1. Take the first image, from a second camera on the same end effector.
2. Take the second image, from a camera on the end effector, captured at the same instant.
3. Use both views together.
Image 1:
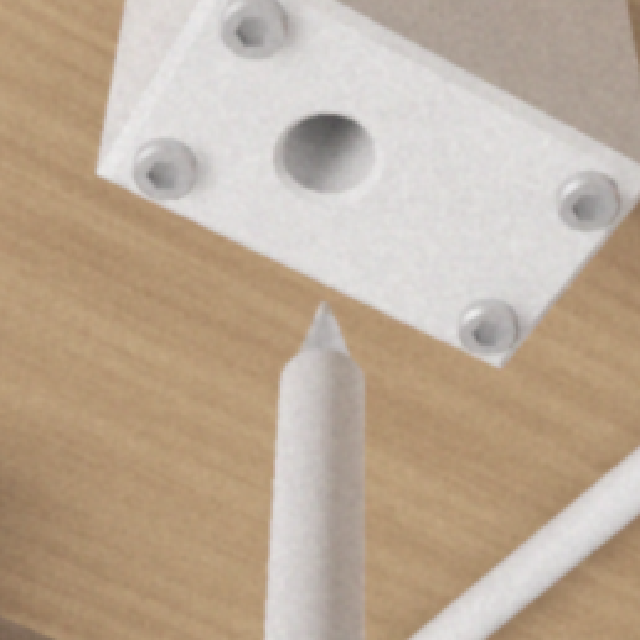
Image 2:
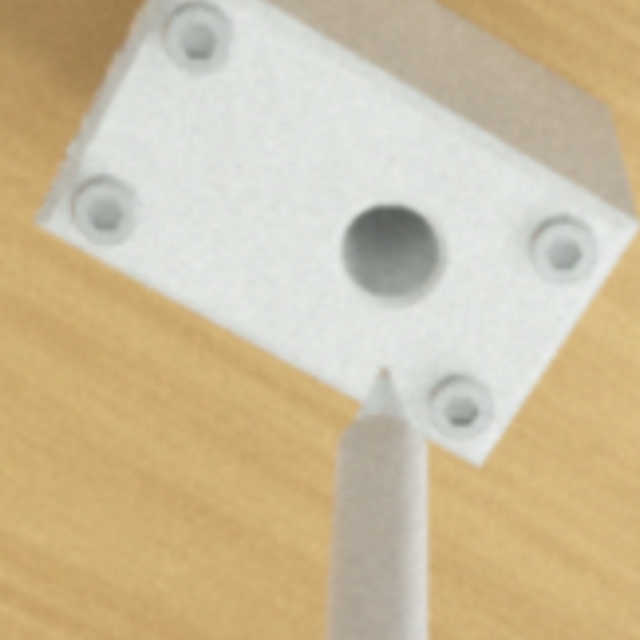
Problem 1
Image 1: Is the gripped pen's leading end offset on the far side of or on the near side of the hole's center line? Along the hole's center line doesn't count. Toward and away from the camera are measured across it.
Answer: near side
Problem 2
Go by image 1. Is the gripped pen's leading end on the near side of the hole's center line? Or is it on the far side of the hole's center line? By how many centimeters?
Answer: 0.10 cm to the near side
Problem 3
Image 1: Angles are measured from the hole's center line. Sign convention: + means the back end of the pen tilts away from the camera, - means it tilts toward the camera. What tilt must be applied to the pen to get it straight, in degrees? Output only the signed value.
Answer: +7
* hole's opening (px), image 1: (328,158)
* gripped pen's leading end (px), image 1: (325,305)
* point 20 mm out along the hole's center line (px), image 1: (326,270)
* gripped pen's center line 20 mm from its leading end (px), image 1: (321,419)
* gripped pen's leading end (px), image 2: (384,368)
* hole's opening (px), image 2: (389,254)
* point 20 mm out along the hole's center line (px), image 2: (385,329)
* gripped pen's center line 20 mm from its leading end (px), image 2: (380,490)
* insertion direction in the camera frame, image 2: [0.00, -0.50, 0.87]
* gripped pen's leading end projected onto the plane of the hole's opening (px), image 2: (389,264)
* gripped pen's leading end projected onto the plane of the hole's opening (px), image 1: (328,150)
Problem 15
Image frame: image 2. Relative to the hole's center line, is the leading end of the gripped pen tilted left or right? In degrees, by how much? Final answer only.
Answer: 0°
